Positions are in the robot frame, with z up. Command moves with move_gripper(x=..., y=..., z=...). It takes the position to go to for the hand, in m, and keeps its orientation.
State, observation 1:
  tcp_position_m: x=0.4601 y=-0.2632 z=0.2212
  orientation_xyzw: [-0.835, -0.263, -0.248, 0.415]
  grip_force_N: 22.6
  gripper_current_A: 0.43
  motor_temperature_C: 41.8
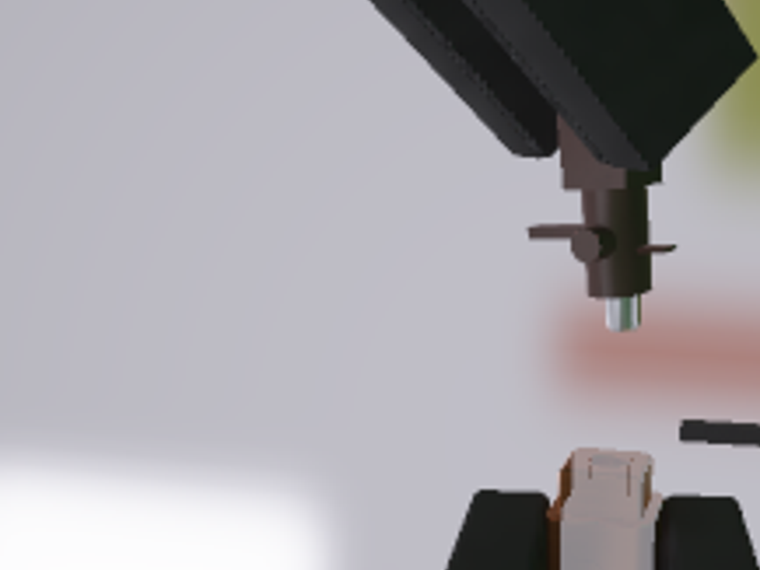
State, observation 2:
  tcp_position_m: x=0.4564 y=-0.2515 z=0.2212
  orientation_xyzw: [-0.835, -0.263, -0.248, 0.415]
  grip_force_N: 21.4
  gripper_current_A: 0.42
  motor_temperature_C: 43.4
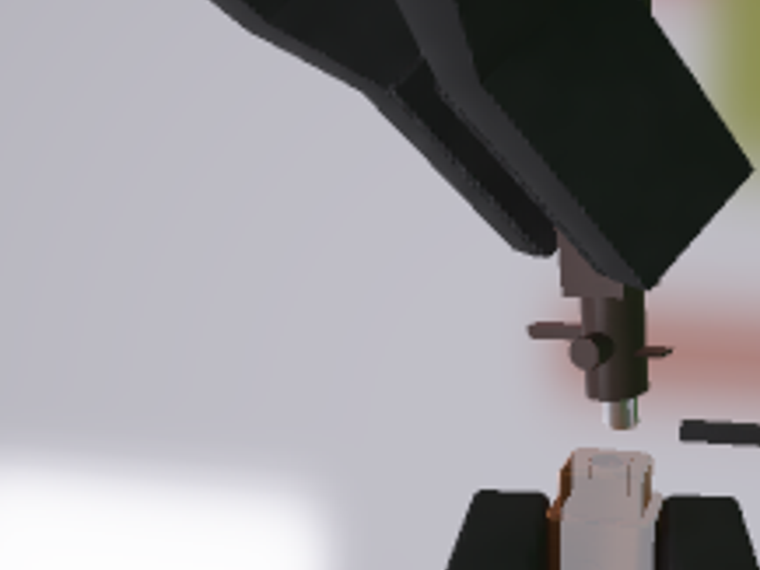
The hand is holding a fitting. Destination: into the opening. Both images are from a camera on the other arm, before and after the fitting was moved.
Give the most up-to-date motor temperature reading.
43.4 C

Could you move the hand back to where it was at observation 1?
move_gripper(x=0.4601, y=-0.2632, z=0.2212)
